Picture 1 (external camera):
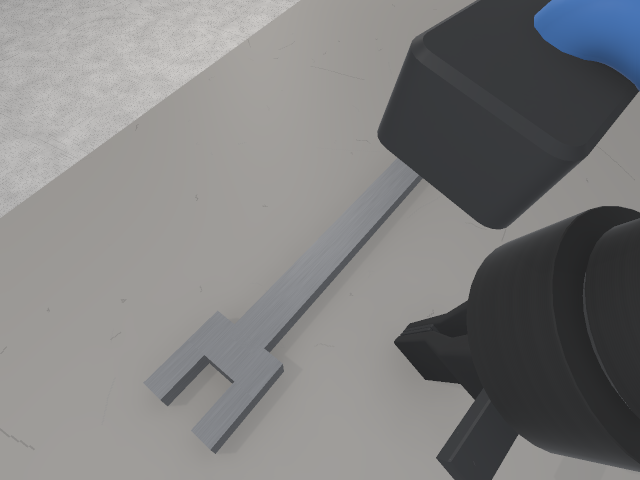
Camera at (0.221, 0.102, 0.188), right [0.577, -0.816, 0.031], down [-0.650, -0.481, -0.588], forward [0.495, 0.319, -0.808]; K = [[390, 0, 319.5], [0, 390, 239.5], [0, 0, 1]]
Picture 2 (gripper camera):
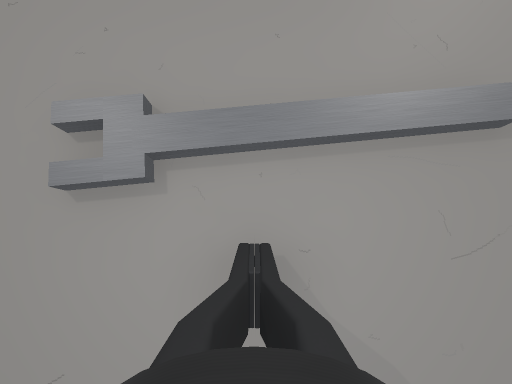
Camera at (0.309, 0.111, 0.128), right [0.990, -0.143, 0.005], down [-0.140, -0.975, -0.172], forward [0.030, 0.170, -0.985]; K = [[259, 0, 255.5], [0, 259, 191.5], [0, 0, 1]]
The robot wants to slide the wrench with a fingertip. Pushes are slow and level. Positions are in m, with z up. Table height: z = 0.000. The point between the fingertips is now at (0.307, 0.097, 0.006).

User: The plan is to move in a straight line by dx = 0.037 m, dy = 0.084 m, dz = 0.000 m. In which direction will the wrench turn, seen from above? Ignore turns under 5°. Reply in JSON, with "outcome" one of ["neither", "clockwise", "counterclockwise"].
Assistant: {"outcome": "counterclockwise"}

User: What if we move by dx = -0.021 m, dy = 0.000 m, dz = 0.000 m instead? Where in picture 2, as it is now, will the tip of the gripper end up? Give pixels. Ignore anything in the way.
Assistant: (208, 274)
